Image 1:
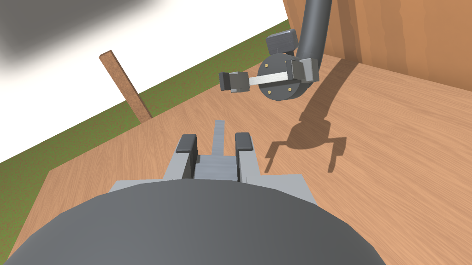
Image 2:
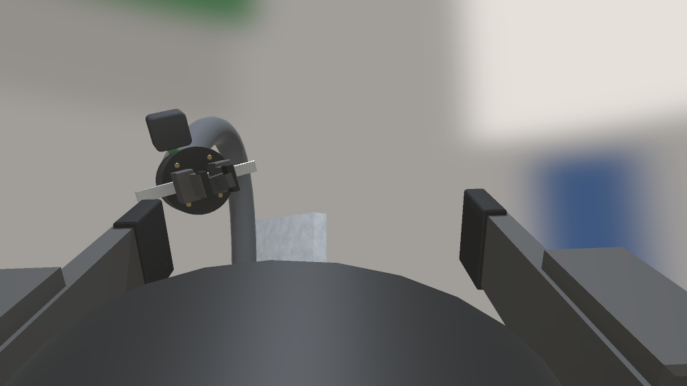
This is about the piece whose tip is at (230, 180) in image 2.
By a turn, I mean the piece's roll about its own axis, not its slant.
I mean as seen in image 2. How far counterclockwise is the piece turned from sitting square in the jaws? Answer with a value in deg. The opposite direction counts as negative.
4
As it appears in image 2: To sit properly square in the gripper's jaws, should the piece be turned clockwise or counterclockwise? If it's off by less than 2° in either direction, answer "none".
clockwise
